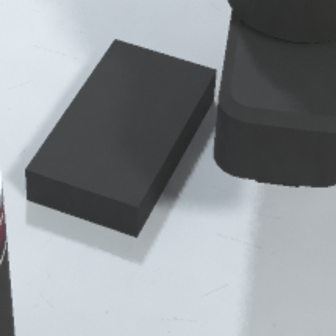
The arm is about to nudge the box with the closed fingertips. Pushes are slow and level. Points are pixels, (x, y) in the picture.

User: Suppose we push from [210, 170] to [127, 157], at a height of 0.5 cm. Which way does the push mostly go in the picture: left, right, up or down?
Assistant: left

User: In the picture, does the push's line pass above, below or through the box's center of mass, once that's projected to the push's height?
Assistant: Below it

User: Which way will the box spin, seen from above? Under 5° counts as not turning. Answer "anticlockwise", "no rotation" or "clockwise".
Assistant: clockwise
